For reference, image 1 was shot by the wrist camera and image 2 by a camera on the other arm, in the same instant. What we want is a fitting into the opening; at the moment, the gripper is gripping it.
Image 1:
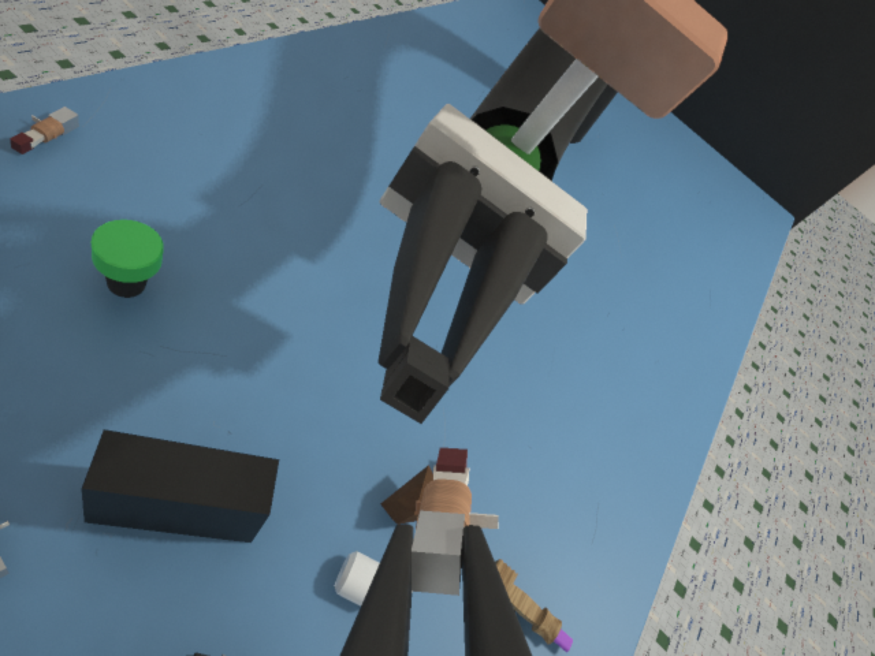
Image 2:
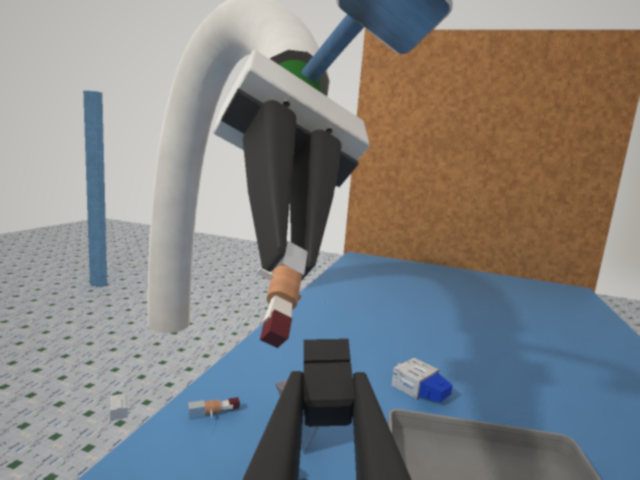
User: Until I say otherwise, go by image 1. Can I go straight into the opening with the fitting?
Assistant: No. Tilt the fitting's tail end 6 deg to the right and 4 deg away from the viewer, pivoting on its leading end. Twist it 34 deg clockwise, as seen from its tail end. Shift the fitting 12.7 mm to the left and 16.4 mm toward the viewer. Then slide it straight in.
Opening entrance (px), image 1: [414, 394]
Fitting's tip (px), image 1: [453, 459]
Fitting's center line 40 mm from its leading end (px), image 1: [439, 544]
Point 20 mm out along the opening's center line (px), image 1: [411, 427]
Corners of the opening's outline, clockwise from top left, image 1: [409, 375], [435, 390], [418, 412], [393, 397]
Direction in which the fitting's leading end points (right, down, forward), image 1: [0.11, -0.30, 0.95]
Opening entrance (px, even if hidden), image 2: [325, 352]
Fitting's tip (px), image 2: [273, 339]
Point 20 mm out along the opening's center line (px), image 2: [323, 309]
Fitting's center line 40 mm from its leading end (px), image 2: [288, 267]
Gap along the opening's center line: 11.1 mm
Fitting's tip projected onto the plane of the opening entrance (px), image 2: [272, 364]
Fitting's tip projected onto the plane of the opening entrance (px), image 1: [452, 440]
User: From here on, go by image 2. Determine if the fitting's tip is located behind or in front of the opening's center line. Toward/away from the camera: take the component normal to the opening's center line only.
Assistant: Behind
